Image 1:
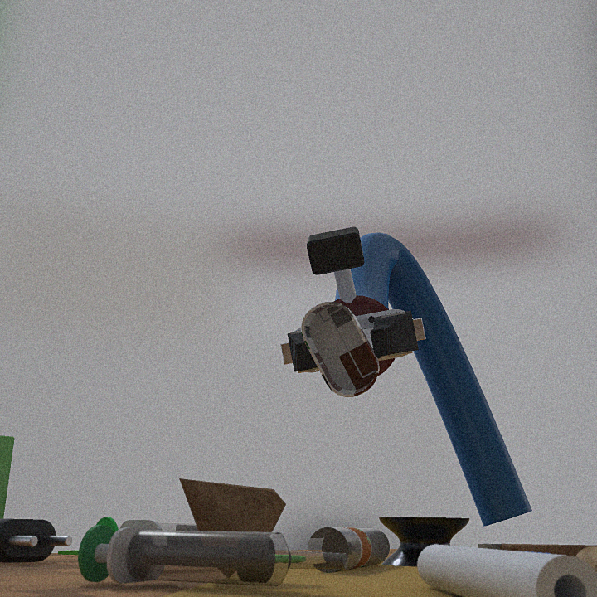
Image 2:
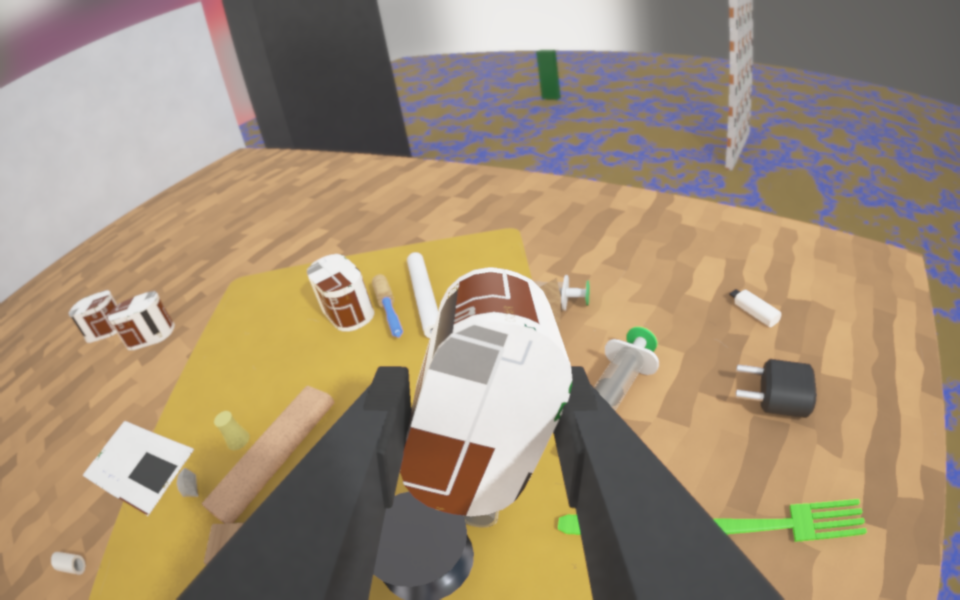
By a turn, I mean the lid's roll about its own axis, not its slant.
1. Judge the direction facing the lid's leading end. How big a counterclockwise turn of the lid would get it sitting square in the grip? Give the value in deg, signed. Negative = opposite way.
-17
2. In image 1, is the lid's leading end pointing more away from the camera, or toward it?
Toward
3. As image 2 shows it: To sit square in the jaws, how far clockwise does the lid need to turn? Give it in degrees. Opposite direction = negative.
-17
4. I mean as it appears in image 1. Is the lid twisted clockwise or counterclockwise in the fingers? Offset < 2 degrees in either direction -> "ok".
Counterclockwise
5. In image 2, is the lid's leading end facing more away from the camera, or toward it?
Away
